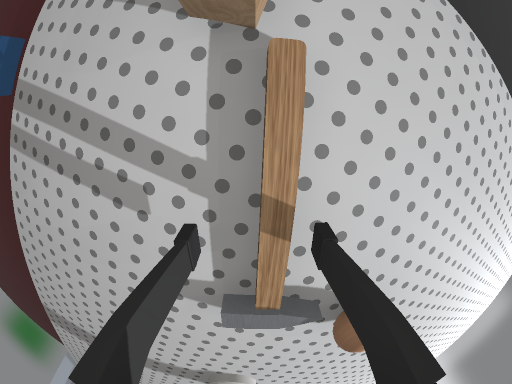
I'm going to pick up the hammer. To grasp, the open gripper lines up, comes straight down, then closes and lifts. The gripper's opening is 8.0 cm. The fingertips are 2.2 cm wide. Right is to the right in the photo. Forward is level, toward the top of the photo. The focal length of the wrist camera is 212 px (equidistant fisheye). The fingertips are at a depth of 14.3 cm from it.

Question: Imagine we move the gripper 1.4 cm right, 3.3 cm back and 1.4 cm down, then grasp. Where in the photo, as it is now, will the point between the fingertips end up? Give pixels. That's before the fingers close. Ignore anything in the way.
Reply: (272, 262)

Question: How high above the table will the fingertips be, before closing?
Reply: 0.7 cm

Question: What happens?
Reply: It's held firmly, and lifts cleanly.
